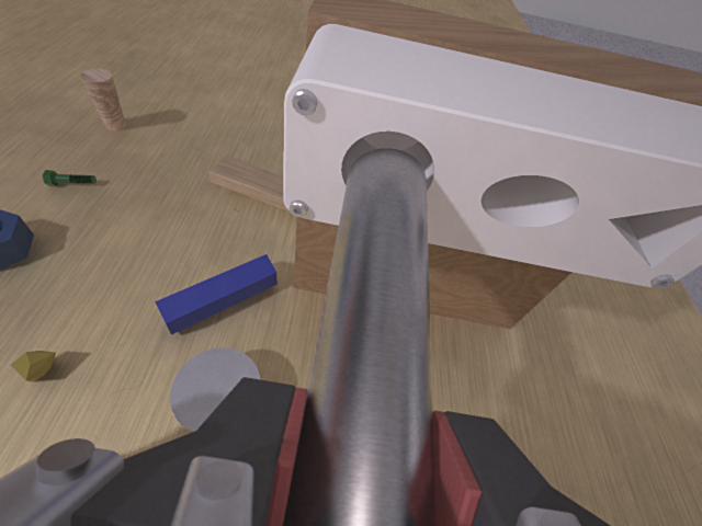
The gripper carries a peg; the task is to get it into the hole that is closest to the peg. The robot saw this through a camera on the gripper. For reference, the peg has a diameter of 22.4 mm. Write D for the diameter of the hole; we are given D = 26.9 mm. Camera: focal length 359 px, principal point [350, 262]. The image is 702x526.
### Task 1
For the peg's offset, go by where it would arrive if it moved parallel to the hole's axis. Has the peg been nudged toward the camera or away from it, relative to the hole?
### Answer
Away from it
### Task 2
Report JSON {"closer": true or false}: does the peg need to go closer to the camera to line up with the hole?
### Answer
{"closer": true}
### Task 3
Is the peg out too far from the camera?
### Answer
Yes
